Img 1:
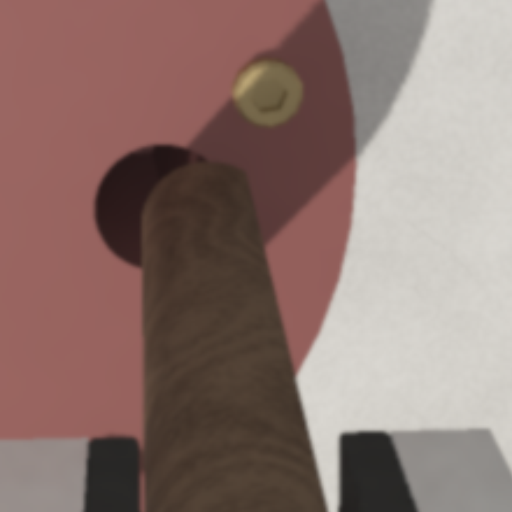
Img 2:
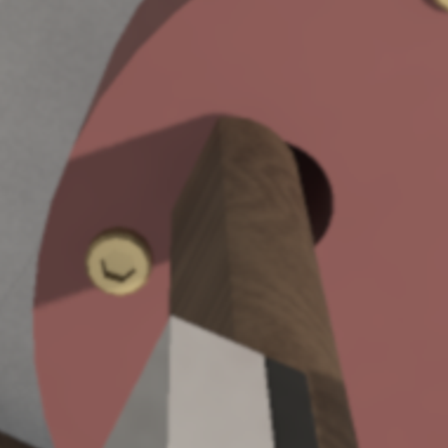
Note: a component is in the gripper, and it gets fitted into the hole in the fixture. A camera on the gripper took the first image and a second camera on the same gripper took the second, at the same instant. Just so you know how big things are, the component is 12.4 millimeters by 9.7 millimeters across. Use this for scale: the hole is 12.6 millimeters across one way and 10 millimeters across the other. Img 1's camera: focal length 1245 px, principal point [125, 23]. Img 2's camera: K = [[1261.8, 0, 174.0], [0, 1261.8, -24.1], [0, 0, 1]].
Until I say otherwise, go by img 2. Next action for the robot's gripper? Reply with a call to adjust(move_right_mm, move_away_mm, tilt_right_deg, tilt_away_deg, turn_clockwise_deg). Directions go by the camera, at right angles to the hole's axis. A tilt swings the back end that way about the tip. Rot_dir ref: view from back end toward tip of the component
adjust(3.3, 2.8, -3, -1, 23)
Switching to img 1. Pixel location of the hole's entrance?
[161, 208]
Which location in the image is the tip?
[208, 224]
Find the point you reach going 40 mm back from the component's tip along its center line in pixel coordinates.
[245, 481]
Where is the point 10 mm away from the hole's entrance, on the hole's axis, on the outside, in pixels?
[170, 252]
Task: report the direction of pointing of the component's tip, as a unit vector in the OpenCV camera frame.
[0.01, -0.23, 0.97]
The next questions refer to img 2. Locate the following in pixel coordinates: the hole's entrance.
[265, 203]
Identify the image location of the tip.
[229, 180]
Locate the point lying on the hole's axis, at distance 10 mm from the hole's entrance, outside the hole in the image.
[266, 248]
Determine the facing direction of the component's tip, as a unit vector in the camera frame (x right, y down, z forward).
[0.01, -0.23, 0.97]
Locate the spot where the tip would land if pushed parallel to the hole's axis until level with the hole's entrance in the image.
[230, 173]
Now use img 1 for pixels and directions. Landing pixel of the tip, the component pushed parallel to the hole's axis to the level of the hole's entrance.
[206, 217]
